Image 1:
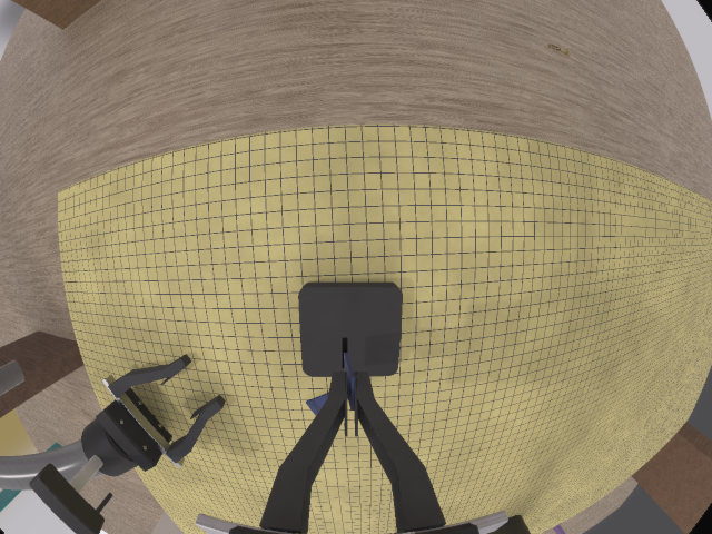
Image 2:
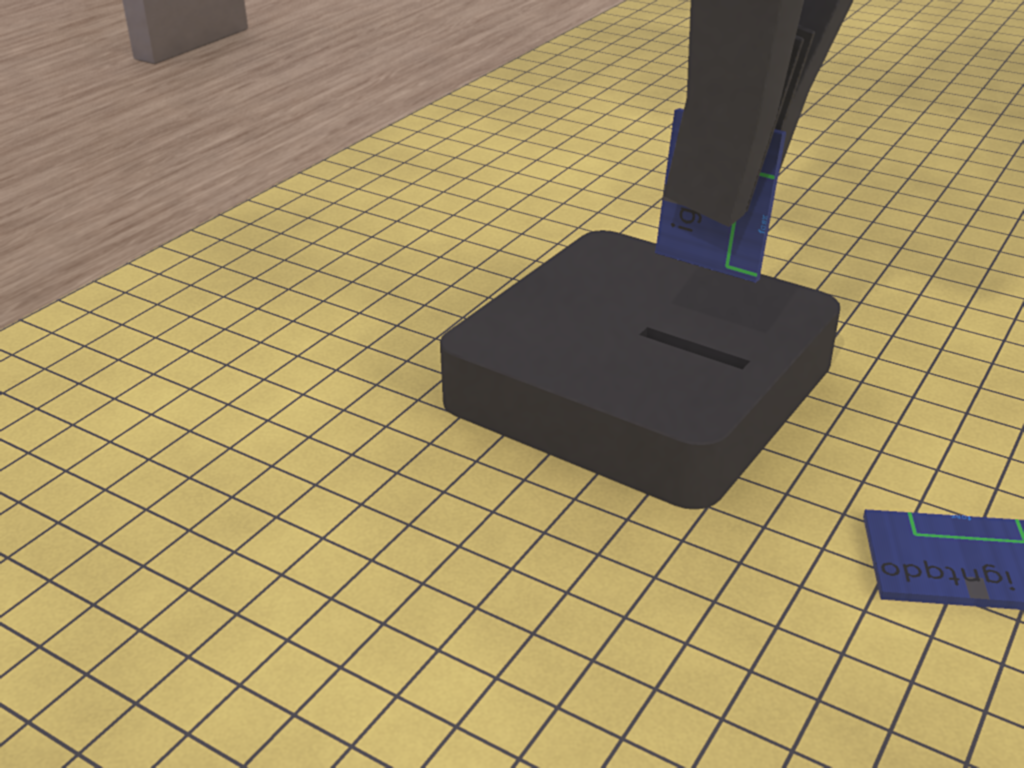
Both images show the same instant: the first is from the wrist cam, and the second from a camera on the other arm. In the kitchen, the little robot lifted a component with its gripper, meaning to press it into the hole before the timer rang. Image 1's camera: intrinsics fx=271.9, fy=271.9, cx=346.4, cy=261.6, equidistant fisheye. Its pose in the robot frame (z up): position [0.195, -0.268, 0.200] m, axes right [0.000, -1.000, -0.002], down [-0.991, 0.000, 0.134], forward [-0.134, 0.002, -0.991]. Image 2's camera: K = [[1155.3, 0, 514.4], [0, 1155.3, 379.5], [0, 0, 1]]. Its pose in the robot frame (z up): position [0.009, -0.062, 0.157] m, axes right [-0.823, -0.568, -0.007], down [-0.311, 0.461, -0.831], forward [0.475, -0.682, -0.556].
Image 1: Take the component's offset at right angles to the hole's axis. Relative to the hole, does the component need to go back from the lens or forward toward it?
Forward toward the lens, 0.8 mm.
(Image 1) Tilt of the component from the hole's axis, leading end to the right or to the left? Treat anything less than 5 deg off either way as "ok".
left
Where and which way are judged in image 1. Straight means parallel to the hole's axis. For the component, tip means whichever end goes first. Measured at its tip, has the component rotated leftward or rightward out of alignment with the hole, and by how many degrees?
Leftward, 7.8°
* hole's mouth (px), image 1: [344, 353]
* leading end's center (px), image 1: [345, 368]
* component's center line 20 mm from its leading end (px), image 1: [349, 384]
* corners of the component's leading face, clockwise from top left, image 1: [343, 352], [347, 352], [347, 382], [344, 382]
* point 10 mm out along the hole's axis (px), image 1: [344, 359]
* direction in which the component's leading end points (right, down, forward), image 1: [-0.13, -0.13, 0.98]
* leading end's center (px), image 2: [706, 266]
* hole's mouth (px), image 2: [693, 347]
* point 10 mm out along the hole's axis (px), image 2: [697, 309]
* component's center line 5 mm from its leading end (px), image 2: [709, 245]
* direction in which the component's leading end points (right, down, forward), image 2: [-0.07, 0.89, 0.46]
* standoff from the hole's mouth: 20.5 mm
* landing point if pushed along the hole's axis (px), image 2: [698, 347]
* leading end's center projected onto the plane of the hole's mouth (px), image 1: [345, 354]
